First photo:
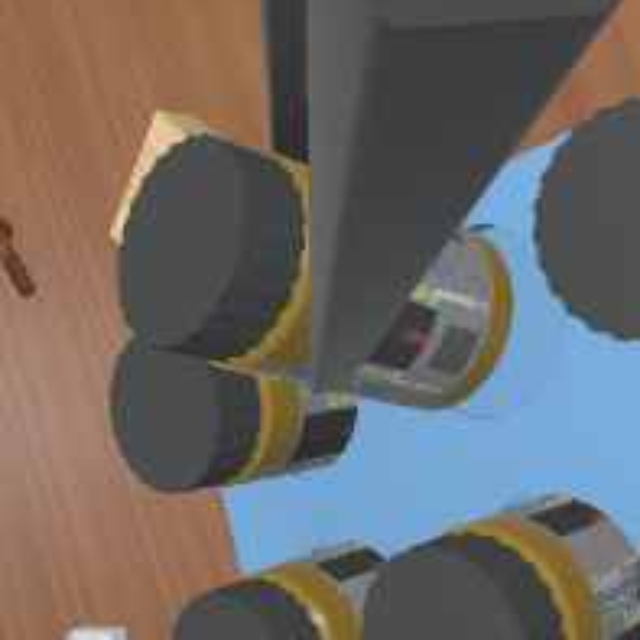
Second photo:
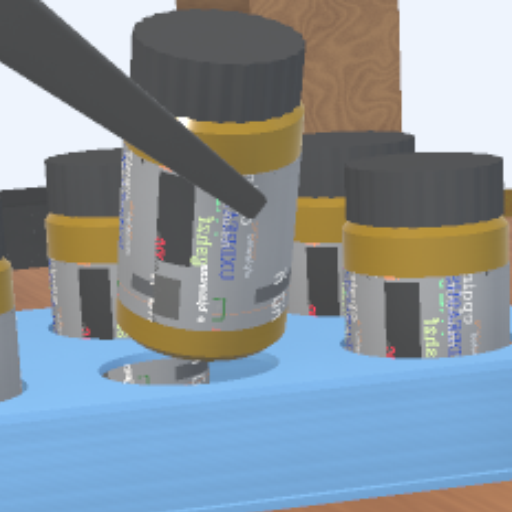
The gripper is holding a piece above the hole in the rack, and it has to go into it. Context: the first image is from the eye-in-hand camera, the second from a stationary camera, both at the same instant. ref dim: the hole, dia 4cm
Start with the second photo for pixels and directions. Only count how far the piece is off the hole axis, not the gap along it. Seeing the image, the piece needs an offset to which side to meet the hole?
The left
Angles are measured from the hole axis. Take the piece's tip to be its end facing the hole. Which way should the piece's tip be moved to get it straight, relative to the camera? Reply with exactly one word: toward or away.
toward
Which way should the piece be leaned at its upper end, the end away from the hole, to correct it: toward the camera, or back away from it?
Back away from it
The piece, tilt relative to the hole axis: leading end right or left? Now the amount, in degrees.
6.3° left
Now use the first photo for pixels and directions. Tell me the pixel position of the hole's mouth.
(482, 322)
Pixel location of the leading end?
(445, 320)
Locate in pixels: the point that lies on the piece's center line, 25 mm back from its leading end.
(356, 294)
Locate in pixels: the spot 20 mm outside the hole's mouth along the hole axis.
(424, 327)
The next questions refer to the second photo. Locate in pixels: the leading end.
(200, 327)
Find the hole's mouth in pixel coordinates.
(188, 365)
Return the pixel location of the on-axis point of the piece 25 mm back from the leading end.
(207, 220)
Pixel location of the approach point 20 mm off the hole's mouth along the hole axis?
(183, 275)
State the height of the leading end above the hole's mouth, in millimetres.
8.4
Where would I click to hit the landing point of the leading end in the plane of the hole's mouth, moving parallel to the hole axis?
(202, 365)
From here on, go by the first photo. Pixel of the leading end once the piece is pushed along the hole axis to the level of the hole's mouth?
(469, 318)
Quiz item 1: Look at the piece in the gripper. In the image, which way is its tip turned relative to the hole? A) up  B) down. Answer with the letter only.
B
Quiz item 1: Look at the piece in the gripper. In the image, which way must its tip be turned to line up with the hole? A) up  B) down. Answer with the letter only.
A
